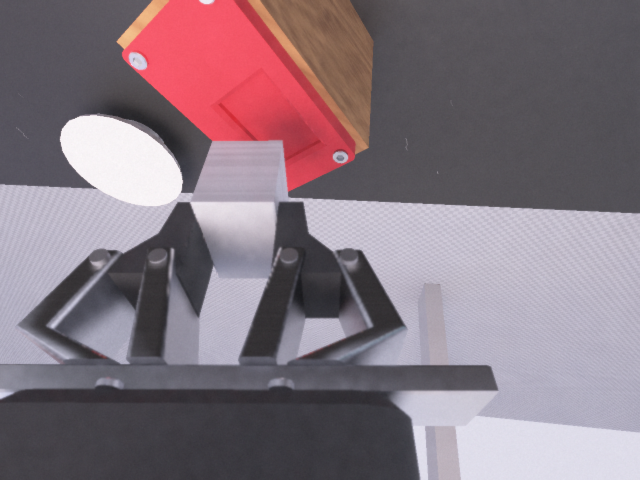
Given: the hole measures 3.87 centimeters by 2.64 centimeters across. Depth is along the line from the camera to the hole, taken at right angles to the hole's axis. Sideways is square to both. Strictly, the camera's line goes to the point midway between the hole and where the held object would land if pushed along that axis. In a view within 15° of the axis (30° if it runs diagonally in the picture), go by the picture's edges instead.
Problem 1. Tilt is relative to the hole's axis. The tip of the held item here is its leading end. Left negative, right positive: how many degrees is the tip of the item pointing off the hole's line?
-4°
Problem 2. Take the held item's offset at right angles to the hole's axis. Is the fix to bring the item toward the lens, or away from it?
Away from the lens, 2.9 mm.
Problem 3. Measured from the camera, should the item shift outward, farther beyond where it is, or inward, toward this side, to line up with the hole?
Outward
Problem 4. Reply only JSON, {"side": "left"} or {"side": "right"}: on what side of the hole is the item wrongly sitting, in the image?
{"side": "right"}
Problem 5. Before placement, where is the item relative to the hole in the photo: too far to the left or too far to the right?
It's too far to the right.
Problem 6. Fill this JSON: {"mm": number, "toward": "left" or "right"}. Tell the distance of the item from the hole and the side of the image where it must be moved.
{"mm": 1.0, "toward": "left"}
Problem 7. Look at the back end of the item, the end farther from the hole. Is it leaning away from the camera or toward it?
Toward it
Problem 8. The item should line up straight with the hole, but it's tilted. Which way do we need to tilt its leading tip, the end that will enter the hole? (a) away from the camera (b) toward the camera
b
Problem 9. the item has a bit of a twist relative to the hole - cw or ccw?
cw
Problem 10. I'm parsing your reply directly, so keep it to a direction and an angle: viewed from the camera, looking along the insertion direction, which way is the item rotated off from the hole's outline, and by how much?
clockwise 35°
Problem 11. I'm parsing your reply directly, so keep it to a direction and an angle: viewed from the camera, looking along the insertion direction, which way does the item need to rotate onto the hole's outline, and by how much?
counterclockwise 35°
